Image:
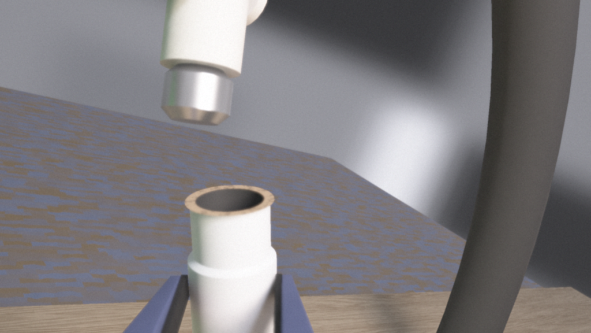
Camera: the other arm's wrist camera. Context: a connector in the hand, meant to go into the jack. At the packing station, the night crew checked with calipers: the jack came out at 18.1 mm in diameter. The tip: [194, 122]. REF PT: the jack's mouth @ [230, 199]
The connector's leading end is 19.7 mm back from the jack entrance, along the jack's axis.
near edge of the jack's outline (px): [231, 212]
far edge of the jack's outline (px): [228, 188]
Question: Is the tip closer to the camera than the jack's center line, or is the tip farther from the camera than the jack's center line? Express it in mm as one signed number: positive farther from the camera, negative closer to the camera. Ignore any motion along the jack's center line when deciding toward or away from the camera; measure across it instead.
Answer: 6.3
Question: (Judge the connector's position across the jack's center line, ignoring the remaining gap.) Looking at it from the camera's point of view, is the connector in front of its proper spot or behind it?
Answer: behind
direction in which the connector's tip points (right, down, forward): [-0.11, 0.99, -0.03]
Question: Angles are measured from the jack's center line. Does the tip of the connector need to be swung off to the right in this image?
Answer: Yes.
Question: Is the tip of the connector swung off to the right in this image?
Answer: No.
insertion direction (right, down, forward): [0.00, 0.96, 0.28]
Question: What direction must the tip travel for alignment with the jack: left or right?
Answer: right
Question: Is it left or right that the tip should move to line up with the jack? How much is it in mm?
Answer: 8.2 mm right
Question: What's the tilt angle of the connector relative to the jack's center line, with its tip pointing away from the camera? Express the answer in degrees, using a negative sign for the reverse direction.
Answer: -17
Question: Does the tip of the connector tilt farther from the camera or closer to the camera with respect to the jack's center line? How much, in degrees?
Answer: 17° closer
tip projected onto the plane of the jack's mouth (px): [198, 193]
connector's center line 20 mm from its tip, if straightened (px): [189, 43]
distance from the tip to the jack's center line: 10.3 mm
